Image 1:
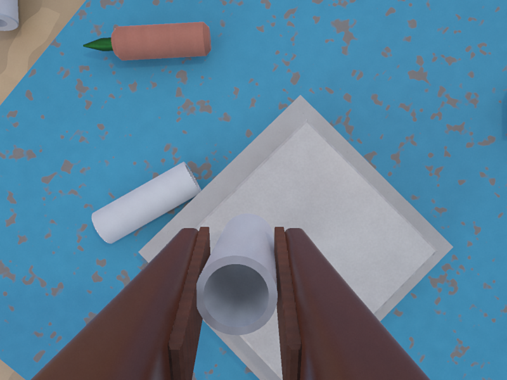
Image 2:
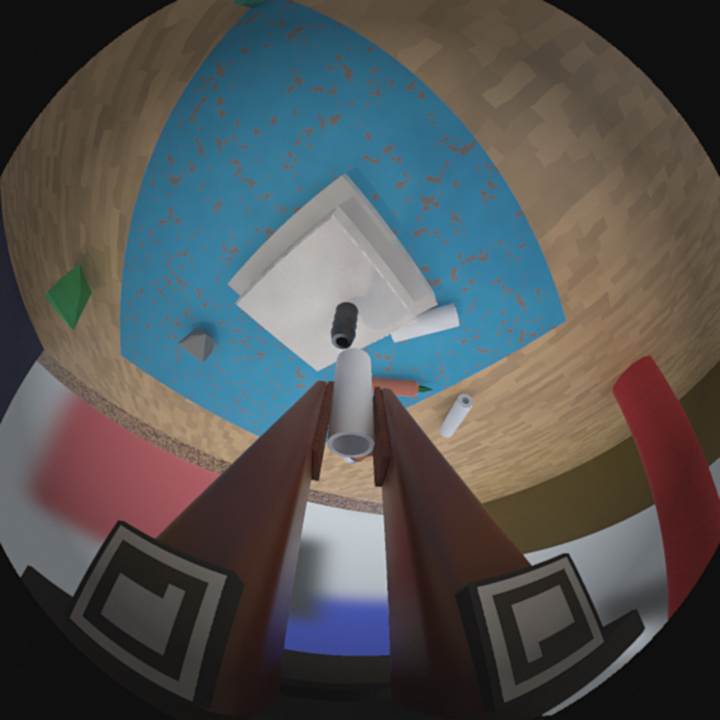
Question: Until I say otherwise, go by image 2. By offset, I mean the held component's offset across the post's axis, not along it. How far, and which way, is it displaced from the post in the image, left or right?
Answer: 5.6 mm right
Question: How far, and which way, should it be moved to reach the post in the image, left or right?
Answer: 5.6 mm left
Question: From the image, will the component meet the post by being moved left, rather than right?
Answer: Yes
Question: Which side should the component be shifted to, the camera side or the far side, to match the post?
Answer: The camera side, 7.3 mm.
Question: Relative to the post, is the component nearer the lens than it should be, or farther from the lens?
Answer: Farther
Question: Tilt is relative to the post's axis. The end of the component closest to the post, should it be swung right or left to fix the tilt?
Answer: It should be swung right.
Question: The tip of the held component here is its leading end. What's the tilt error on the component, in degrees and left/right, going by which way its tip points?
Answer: 1.8° left
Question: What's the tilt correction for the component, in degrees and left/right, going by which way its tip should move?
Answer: 1.8° right
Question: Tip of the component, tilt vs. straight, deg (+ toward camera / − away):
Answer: -10.2°
